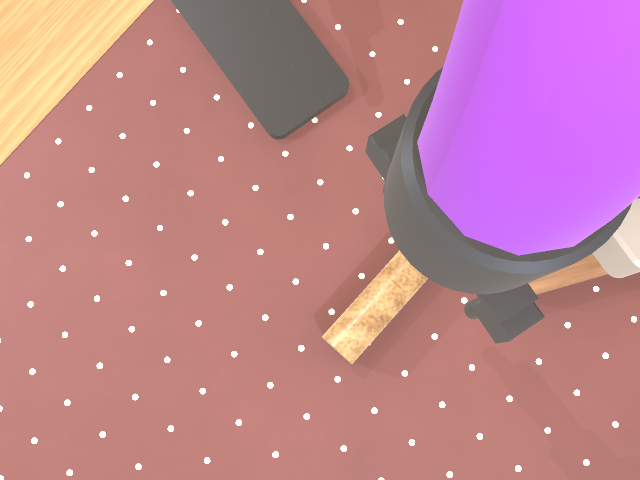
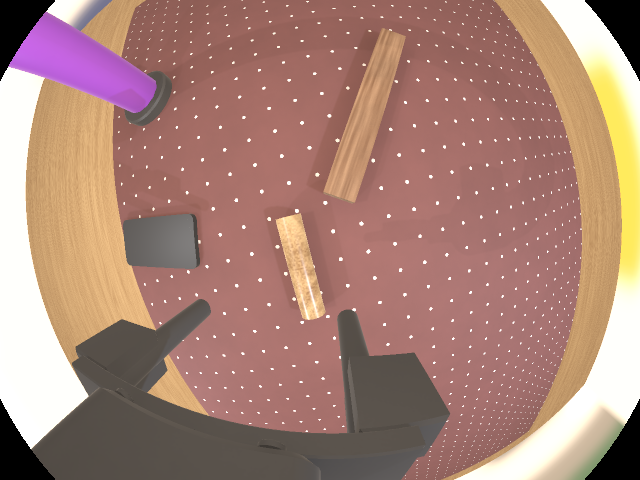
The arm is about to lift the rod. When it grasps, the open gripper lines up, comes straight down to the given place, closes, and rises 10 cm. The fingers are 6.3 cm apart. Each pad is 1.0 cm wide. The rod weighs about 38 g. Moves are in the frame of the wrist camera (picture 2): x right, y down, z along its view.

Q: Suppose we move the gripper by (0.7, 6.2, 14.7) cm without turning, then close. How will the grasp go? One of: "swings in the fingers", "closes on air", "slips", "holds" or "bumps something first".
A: closes on air

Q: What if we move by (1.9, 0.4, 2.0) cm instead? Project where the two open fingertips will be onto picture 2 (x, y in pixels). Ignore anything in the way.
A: (256, 307) and (368, 311)

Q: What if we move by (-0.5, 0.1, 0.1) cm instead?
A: (203, 309) and (325, 320)

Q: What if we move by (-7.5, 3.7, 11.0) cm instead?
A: (200, 306) and (253, 312)
